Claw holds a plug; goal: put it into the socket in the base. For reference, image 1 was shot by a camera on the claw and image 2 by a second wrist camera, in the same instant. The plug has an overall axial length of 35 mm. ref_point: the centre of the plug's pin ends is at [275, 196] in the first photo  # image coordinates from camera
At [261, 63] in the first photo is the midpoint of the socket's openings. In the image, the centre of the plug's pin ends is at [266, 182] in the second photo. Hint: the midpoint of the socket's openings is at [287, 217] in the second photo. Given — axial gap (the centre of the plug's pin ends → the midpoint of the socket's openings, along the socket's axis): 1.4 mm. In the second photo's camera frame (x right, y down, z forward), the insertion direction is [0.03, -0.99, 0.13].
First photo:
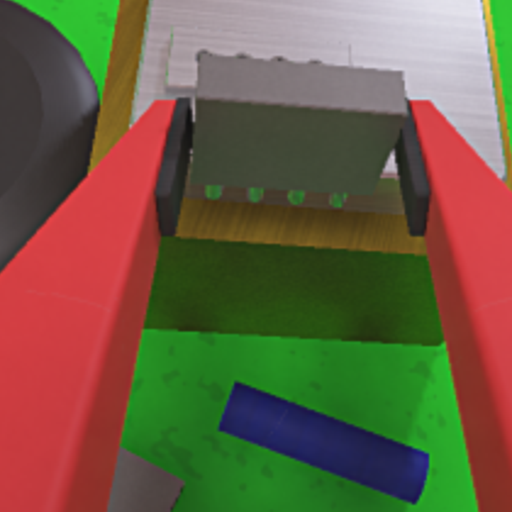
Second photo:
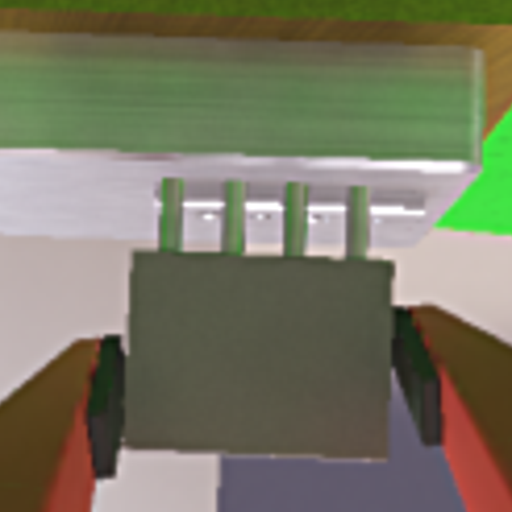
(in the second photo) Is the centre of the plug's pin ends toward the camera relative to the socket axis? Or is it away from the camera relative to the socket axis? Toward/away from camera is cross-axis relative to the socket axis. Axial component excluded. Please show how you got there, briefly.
The second photo: leading end at [266, 182], socket at [287, 217]
The first photo: leading end at [275, 196], socket at [261, 63]
Let g be the gap along the axis, d the offset away from the second photo's camera, and s the offset to the right in the second photo
s ≈ -3.2 mm
In the second photo it looks -4.5 mm out along the axis: 0.98 g + 0.18 d = -4.5
In the first photo it looks -24.9 mm out along the axis: 0.61 g + 0.79 d - 0.09 s = -24.9
Solving: g = 1.5 mm, d = -33.0 mm
Answer: Toward

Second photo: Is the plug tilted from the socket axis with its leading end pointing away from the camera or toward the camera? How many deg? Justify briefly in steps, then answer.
If it were straight, the plug would be seen about 78° from end-on
It's seen about 82° from end-on
Its rear end leans 82 - 78 = 4° away from the camera, so its leading end points toward the camera
Answer: 4° toward
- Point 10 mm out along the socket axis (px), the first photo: [266, 33]
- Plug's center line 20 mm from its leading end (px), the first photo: [290, 137]
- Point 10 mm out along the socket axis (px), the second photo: [286, 281]
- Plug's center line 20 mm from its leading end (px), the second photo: [259, 336]
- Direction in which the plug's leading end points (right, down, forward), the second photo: [0.04, -1.00, 0.07]
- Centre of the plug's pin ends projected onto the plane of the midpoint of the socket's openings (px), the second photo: [266, 172]
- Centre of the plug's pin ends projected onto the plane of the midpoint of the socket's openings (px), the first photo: [274, 199]

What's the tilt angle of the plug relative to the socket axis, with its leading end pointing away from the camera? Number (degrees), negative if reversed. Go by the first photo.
-3

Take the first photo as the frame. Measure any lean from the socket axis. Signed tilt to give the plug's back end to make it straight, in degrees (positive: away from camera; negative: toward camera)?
-3°
